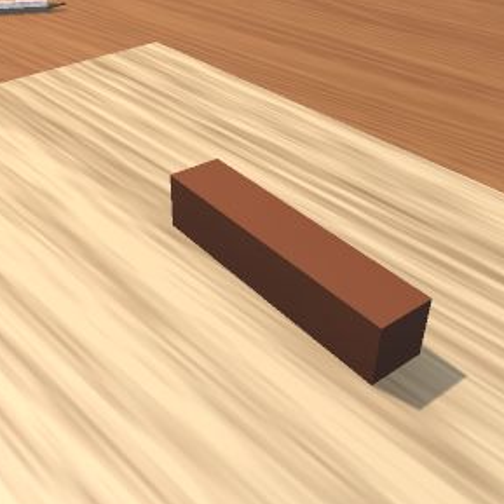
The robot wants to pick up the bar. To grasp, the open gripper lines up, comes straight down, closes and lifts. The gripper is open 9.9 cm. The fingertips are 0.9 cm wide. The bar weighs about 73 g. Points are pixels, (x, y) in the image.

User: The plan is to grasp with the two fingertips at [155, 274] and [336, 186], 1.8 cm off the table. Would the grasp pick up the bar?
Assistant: Yes.
